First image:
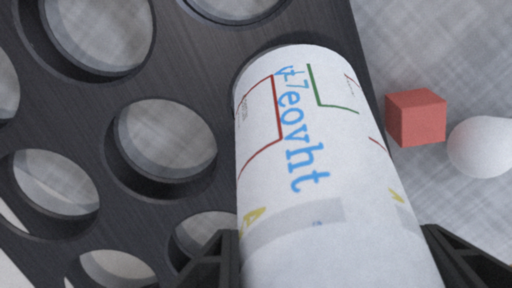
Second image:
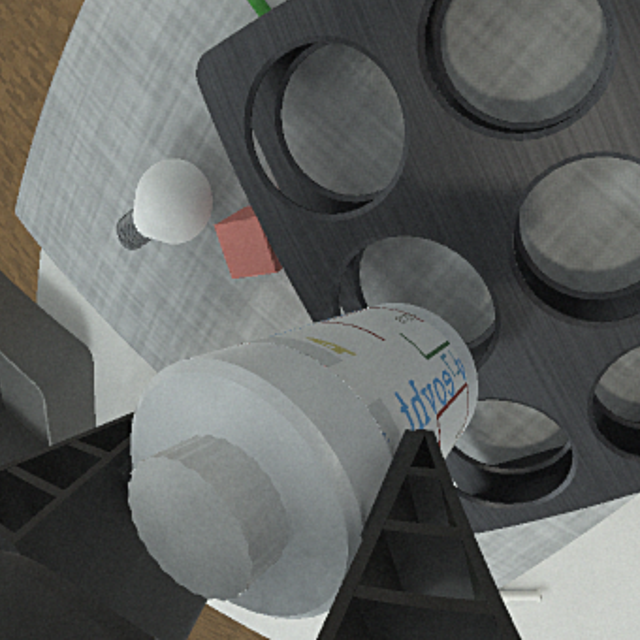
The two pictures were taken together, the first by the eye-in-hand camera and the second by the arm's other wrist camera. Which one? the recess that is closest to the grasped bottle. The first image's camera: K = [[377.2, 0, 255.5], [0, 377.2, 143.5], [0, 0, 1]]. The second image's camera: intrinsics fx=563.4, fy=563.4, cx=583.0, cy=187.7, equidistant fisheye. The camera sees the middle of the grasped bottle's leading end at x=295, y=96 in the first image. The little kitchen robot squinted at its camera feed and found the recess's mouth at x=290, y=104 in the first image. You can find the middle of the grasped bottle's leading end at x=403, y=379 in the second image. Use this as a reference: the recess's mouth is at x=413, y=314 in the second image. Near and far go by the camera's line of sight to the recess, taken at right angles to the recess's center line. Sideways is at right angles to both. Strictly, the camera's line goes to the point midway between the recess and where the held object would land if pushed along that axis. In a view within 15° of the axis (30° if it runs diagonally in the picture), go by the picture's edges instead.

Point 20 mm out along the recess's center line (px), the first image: x=295, y=119
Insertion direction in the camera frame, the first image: [-0.02, -0.42, 0.91]
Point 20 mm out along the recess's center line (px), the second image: x=398, y=343
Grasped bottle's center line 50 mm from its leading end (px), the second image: x=337, y=426
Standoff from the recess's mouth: 22.9 mm
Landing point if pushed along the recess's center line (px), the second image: x=419, y=343
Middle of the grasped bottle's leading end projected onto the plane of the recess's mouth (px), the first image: x=289, y=81
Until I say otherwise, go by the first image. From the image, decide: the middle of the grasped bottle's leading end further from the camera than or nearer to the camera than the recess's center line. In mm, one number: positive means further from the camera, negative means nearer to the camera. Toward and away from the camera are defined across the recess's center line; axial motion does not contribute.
-11.2
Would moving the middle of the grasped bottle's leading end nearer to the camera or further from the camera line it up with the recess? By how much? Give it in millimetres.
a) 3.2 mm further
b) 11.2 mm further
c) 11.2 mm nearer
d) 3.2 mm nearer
b
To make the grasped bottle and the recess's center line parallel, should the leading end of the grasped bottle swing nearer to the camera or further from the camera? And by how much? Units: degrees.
Further, 20°
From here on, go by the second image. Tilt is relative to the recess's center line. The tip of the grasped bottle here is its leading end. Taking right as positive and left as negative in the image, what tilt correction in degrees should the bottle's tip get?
-12°
